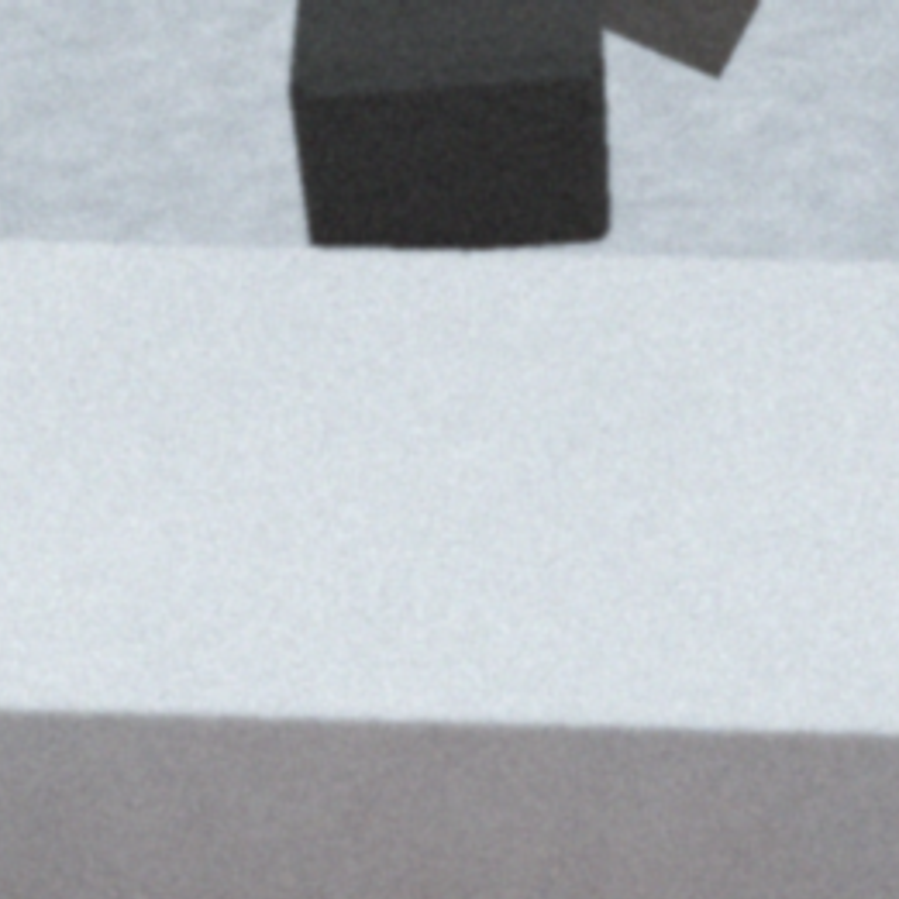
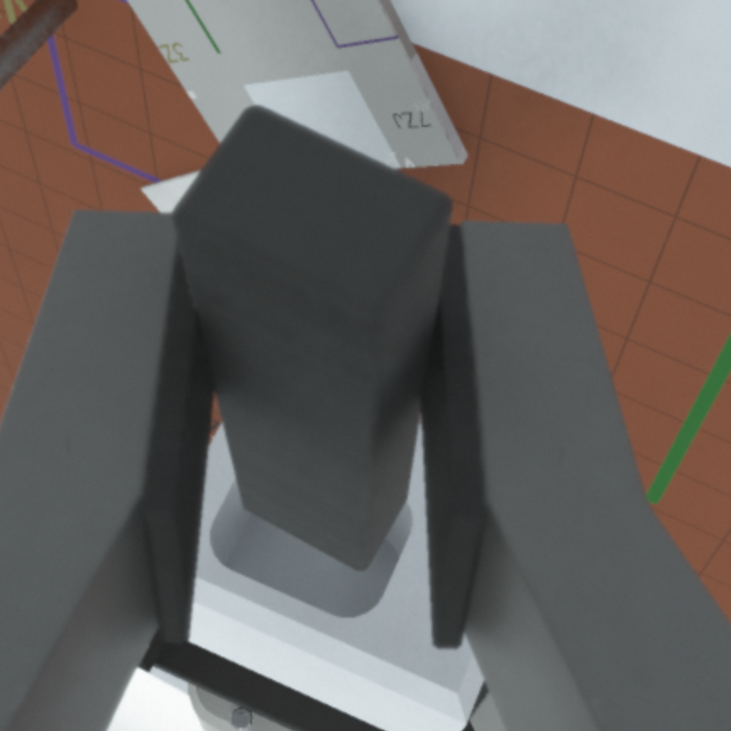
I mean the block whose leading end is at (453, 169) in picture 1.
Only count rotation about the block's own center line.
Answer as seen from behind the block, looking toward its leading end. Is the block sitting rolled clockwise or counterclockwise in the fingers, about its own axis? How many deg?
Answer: 29° clockwise

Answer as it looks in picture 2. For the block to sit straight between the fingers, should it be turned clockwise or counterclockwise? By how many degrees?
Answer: 29° counterclockwise

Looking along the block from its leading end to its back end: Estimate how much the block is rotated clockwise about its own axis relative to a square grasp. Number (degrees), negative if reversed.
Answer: -29

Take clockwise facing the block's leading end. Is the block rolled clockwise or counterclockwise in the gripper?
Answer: counterclockwise
